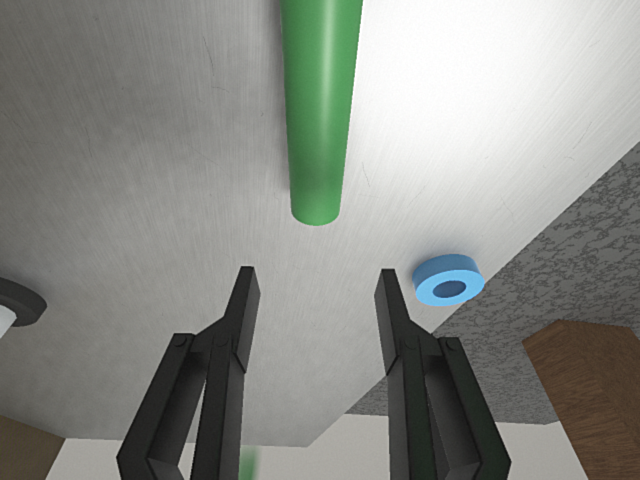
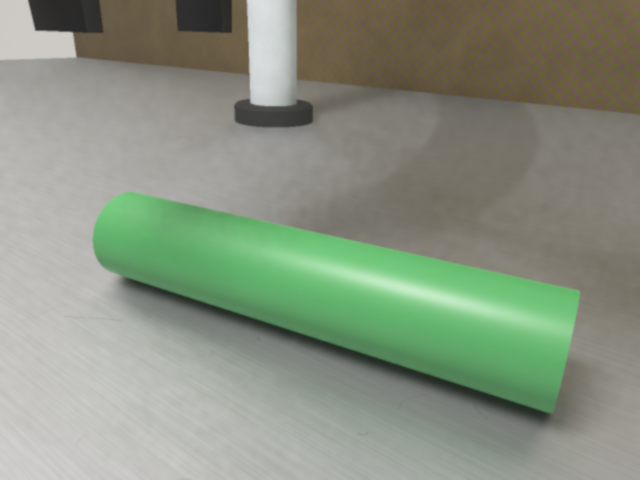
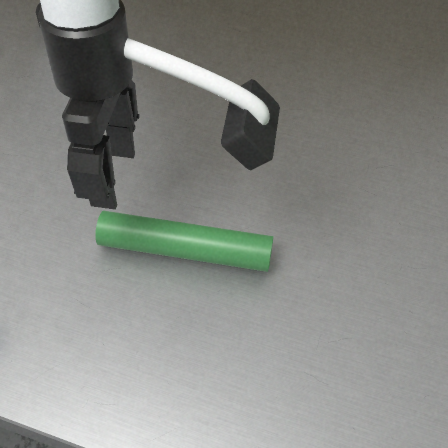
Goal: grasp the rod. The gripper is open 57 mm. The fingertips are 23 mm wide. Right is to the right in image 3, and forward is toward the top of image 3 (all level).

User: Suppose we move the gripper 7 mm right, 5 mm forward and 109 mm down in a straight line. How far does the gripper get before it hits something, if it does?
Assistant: About 100 mm
